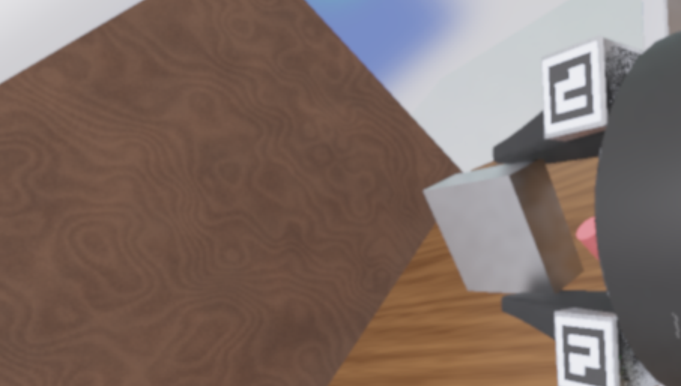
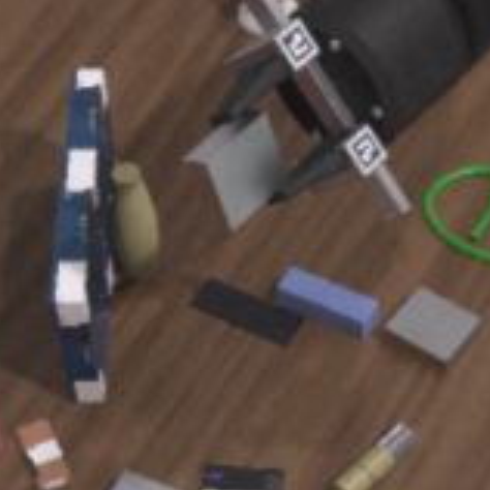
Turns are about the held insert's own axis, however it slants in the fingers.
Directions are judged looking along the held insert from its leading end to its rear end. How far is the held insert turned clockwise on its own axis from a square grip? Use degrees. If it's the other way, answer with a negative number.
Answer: 23.6
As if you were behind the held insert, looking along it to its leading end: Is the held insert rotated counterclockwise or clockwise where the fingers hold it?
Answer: counterclockwise
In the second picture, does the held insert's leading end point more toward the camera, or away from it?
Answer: toward
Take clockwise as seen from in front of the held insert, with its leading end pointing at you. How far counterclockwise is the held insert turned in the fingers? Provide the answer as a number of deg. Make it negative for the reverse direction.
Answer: -23.6
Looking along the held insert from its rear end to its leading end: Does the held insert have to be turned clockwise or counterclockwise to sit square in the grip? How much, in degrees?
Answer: clockwise, 23.6°
